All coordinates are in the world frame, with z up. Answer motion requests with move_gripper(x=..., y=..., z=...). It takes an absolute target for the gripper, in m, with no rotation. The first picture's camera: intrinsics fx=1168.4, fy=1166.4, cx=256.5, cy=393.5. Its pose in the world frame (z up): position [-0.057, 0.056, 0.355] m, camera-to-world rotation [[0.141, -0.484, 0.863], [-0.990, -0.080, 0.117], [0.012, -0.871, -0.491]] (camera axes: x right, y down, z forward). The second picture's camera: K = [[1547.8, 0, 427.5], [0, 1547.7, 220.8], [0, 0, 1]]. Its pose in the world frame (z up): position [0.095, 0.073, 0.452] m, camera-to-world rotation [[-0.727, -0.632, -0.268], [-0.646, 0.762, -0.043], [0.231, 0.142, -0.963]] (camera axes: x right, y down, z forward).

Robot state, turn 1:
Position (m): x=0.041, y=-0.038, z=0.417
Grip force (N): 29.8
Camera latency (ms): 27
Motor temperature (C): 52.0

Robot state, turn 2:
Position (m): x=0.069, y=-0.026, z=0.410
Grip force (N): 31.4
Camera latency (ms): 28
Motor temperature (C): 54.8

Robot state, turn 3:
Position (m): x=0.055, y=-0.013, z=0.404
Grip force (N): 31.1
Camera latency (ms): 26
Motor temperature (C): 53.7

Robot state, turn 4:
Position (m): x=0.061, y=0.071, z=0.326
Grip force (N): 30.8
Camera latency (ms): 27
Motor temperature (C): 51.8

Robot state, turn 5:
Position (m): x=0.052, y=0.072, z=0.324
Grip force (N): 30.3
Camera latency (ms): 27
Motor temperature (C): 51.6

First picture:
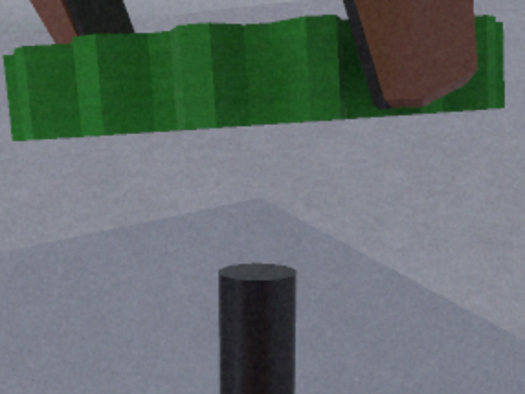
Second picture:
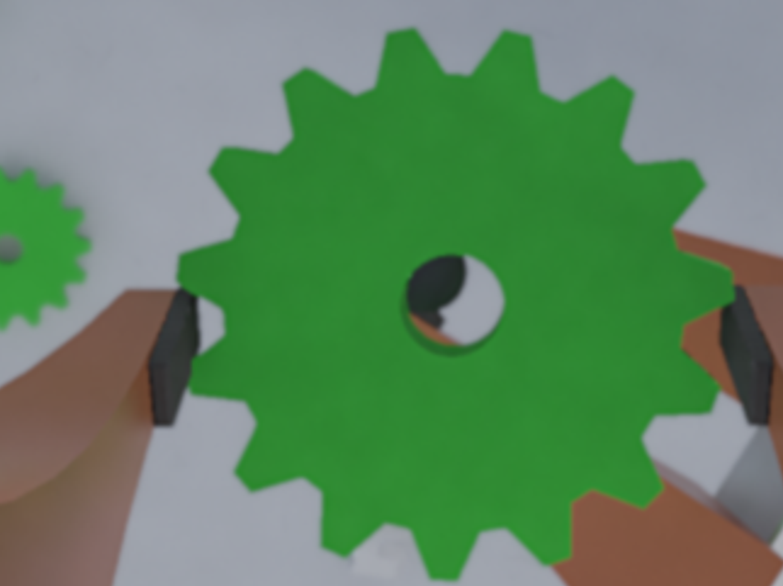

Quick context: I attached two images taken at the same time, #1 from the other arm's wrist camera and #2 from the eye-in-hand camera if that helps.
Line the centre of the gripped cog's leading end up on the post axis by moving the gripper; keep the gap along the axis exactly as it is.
move_gripper(x=0.054, y=0.072, z=0.324)

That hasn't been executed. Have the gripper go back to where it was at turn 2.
move_gripper(x=0.069, y=-0.026, z=0.410)

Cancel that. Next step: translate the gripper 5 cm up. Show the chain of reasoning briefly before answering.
Now at x=0.052, y=0.072, z=0.324
Move by x=0.000, y=0.000, z=0.050
x: 0.052 + 0.000 = 0.052
y: 0.072 + 0.000 = 0.072
z: 0.324 + 0.050 = 0.374
Final answer: move_gripper(x=0.052, y=0.072, z=0.374)
